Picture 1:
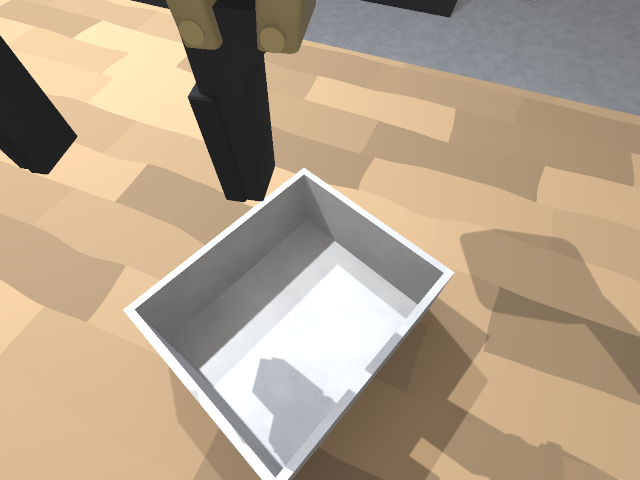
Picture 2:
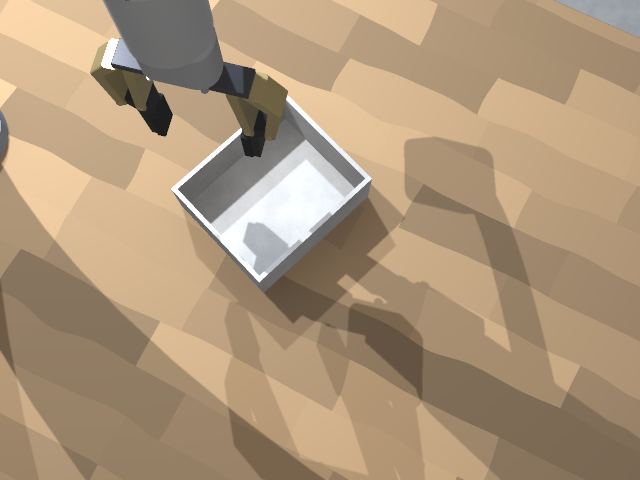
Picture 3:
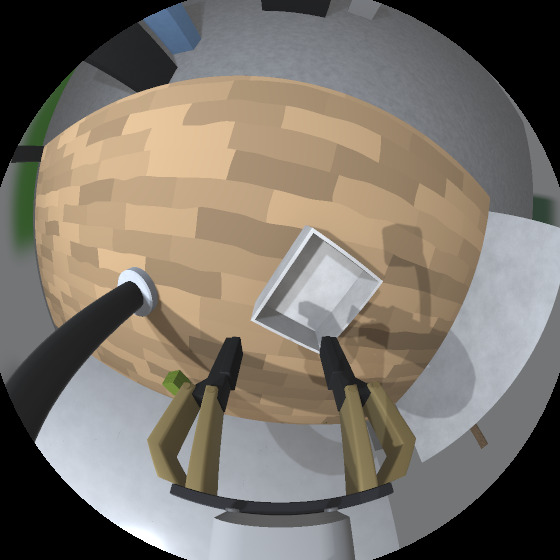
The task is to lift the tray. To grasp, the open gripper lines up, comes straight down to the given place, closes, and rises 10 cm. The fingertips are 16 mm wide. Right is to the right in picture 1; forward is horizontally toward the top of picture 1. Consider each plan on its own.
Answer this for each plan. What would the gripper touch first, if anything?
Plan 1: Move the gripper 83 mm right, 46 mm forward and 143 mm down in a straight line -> The tray
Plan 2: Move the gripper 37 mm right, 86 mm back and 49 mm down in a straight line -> Nothing
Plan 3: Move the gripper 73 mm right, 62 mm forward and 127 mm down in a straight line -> The tray
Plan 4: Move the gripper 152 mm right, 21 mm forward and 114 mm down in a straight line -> The tray
